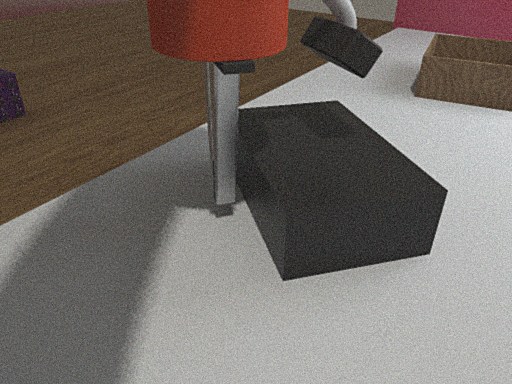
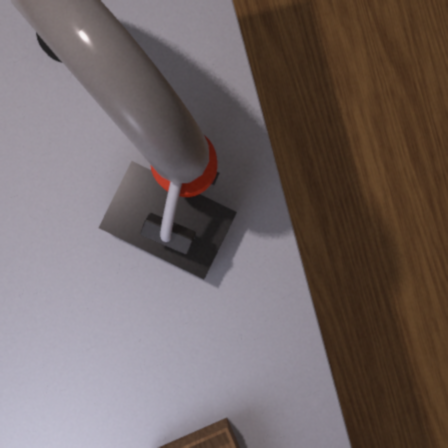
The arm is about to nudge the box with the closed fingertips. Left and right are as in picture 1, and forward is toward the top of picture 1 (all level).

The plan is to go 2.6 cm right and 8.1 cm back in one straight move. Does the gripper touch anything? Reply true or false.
false
